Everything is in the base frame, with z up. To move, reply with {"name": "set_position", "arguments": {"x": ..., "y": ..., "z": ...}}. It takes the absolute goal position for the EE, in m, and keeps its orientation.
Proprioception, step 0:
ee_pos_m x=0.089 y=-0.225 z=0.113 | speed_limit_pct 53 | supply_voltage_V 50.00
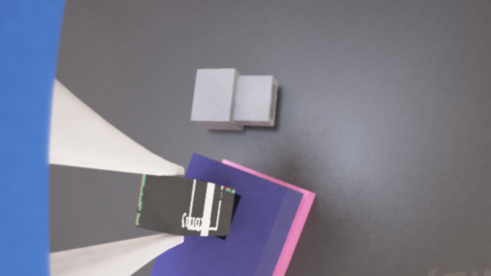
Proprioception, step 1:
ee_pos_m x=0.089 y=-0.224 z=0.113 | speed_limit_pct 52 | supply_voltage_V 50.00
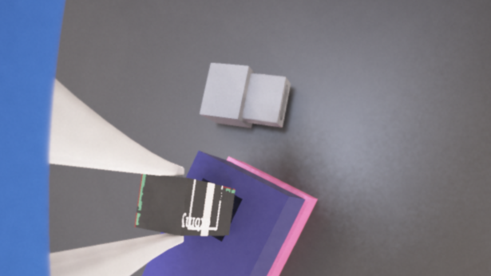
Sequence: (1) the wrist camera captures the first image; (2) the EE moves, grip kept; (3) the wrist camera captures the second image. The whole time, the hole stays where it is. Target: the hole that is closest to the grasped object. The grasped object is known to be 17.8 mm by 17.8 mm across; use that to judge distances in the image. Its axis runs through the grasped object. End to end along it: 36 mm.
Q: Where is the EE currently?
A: x=0.089 y=-0.224 z=0.113
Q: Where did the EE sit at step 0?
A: x=0.089 y=-0.225 z=0.113
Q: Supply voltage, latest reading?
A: 50.00 V
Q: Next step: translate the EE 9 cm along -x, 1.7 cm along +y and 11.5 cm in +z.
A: {"name": "set_position", "arguments": {"x": -0.001, "y": -0.207, "z": 0.228}}
